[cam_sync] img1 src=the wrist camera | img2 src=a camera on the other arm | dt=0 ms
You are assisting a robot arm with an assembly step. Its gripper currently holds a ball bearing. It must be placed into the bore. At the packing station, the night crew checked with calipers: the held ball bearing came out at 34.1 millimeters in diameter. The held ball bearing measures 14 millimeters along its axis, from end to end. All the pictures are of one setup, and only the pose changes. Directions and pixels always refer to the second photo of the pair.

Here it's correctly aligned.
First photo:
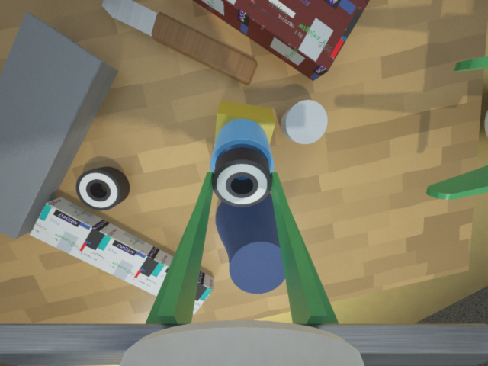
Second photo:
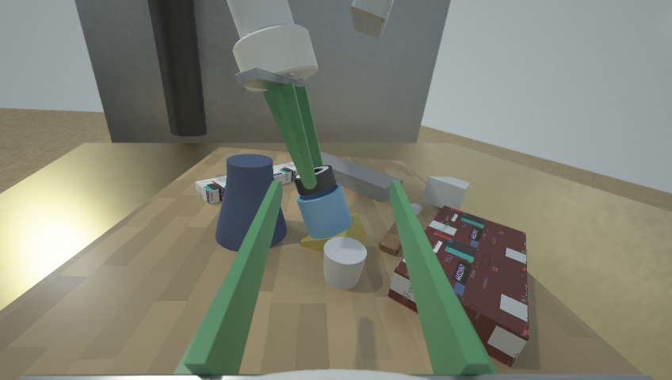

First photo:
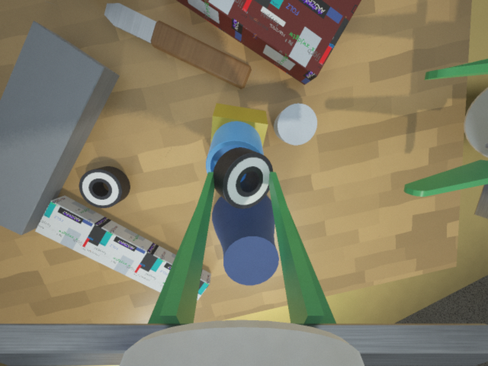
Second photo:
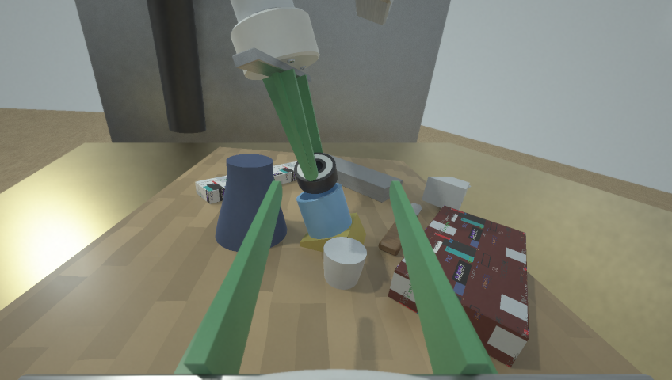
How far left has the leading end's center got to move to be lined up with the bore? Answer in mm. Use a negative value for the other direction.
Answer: 3
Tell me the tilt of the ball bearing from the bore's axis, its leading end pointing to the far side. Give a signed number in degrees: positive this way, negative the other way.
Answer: 33
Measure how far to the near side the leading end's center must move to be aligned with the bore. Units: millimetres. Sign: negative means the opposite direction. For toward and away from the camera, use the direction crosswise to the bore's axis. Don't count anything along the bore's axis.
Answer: -2
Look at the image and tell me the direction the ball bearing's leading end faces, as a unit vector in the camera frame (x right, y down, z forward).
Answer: [0.10, 0.64, 0.76]

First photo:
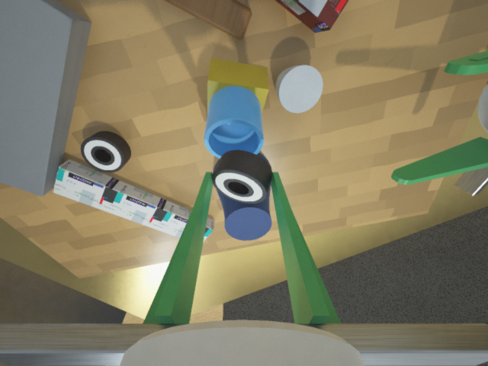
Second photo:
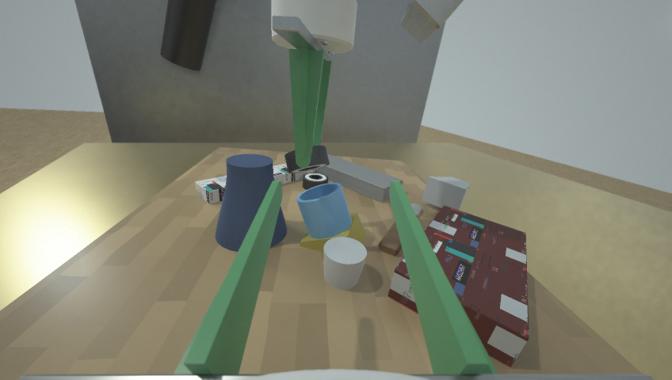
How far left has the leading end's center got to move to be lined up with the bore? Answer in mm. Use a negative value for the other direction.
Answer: -2
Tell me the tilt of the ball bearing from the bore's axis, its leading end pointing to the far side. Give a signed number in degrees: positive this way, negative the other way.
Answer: -17
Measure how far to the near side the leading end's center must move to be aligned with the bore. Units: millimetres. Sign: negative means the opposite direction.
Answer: -8
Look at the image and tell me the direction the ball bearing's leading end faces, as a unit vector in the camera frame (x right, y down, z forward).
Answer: [0.23, 0.97, 0.00]

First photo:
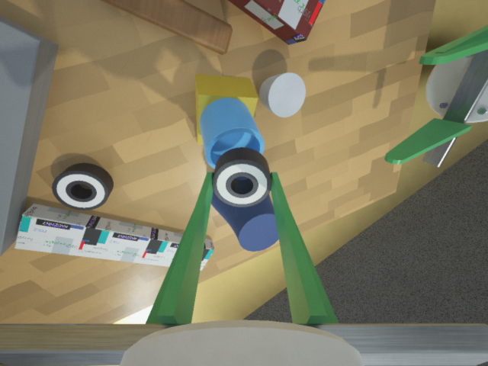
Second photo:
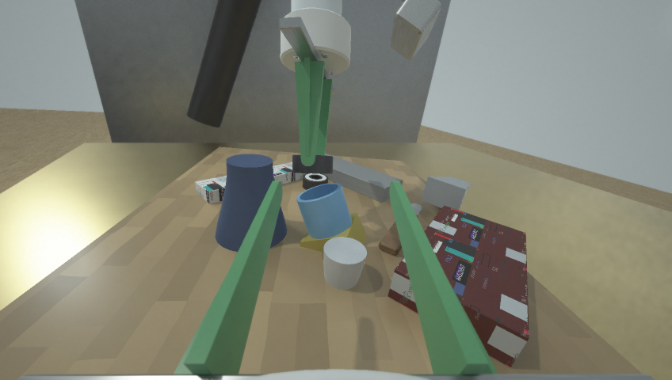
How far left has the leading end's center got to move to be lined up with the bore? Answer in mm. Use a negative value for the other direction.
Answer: 0
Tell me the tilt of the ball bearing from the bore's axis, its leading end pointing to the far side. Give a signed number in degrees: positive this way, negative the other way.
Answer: -10
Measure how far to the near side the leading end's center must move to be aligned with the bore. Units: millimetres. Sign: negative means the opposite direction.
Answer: 0
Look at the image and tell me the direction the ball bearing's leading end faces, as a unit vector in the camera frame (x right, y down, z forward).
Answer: [-0.03, 0.99, 0.10]
